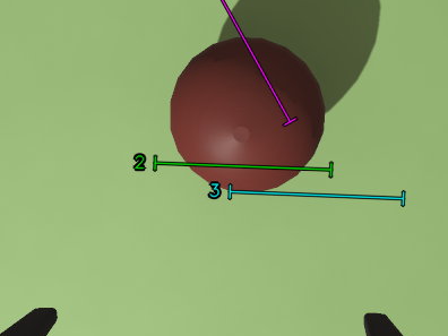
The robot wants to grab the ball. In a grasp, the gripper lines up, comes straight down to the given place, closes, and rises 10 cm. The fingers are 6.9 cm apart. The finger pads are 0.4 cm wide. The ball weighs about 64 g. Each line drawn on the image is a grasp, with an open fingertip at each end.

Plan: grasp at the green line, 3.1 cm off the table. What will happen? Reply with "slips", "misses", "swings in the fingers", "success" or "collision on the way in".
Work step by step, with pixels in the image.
Open fingertips: (155, 163) and (331, 169)
Way in: clear.
The fingers overlap it by 2.2 cm from their tips.
They meet a corner or a slope.
That's too steep for friction to hold.
Answer: slips
